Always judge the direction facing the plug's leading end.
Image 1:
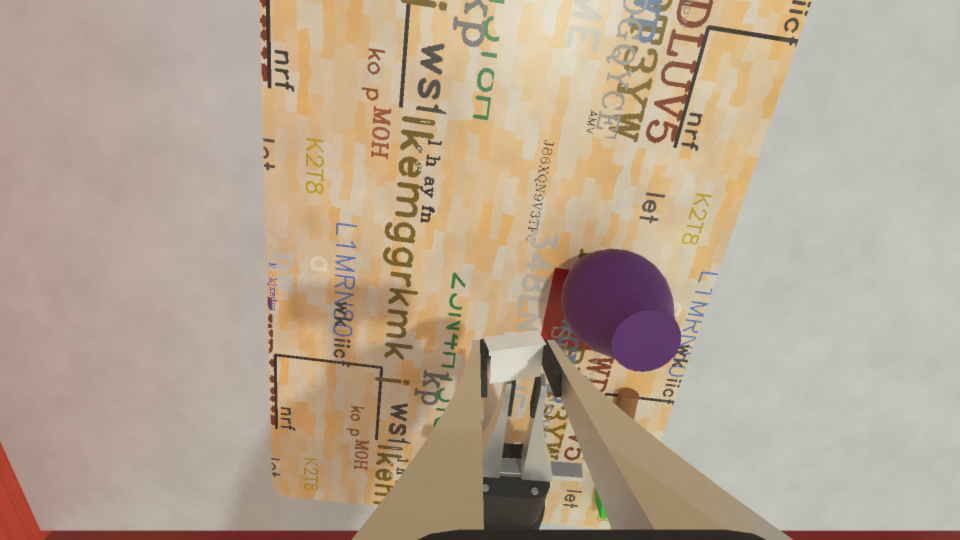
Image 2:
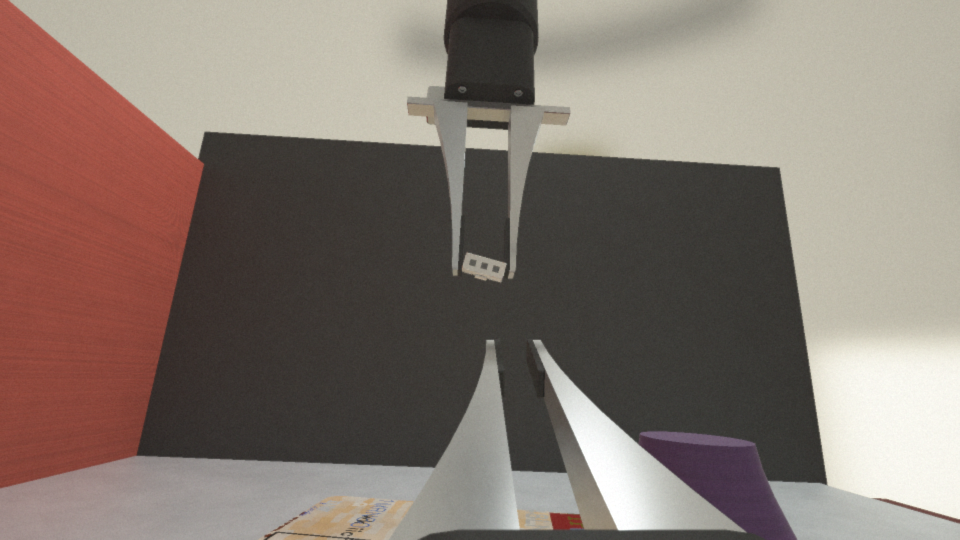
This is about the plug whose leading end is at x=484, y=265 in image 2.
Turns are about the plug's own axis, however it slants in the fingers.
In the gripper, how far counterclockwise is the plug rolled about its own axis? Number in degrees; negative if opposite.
-12

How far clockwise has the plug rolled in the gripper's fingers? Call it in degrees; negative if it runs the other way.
12
